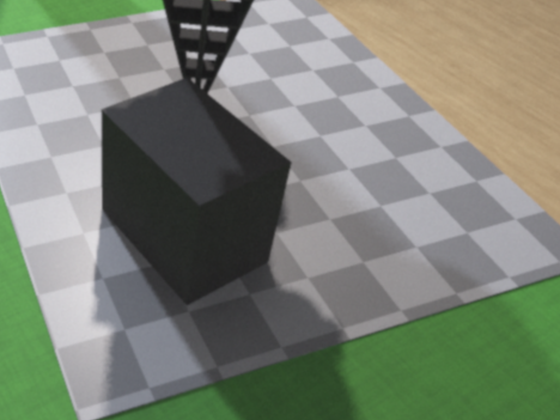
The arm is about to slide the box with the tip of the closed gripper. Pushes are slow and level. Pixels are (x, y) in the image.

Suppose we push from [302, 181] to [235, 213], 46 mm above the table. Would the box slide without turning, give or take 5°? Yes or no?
No
